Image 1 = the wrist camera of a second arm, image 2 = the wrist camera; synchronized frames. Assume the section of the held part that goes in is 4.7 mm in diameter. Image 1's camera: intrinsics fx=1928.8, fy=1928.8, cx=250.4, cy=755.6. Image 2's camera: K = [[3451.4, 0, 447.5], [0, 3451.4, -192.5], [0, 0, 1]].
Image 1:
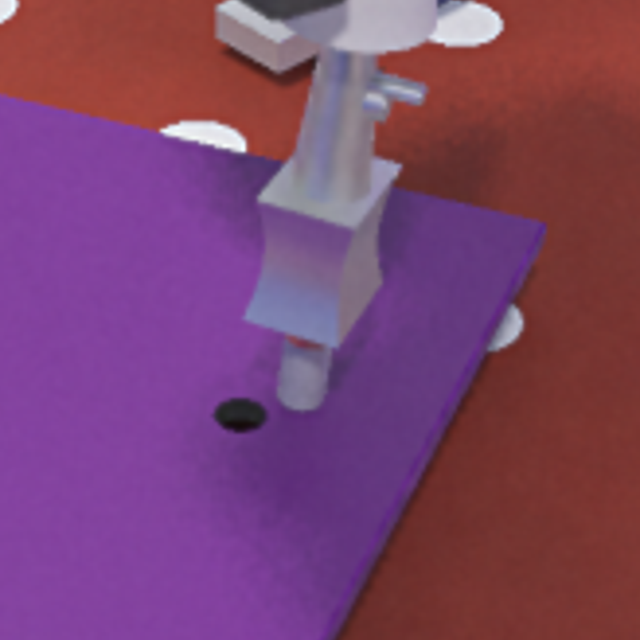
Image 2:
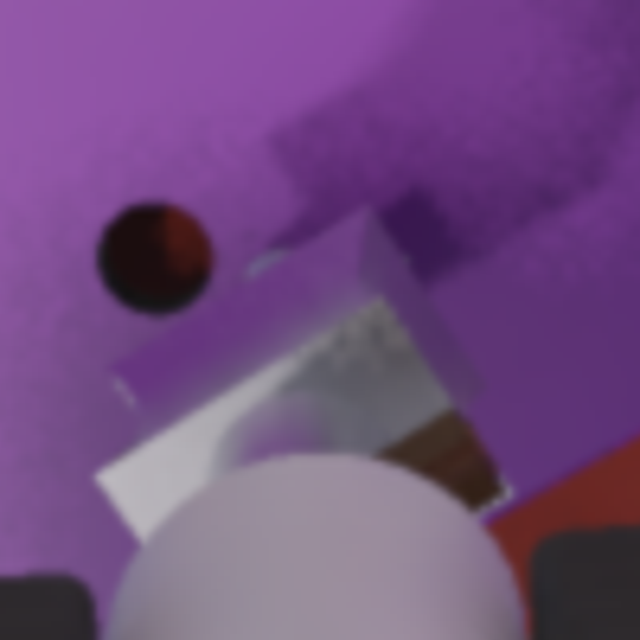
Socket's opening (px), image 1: (240, 415)
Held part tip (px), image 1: (300, 397)
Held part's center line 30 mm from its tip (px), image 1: (340, 112)
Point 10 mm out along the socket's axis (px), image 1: (241, 330)
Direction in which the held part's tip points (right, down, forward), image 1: [-0.10, 0.69, 0.71]
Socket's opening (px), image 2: (155, 258)
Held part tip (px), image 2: (291, 296)
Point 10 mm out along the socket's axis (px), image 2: (125, 329)
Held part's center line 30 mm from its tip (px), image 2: (310, 552)
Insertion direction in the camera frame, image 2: [0.04, -0.16, 0.99]
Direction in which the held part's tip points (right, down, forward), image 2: [-0.07, -0.17, 0.98]
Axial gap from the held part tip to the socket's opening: 0.4 mm
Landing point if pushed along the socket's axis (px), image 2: (292, 293)
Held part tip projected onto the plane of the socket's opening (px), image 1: (300, 400)
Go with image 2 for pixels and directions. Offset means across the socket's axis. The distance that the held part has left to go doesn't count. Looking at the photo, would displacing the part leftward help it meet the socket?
Yes
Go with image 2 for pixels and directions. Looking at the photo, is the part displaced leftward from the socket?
No
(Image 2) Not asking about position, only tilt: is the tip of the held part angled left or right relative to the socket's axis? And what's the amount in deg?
Left, 6°
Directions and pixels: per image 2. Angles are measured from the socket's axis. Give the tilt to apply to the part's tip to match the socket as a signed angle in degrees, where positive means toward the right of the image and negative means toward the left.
+6°
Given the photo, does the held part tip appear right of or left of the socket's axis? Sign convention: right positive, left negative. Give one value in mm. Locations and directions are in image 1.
+5.8
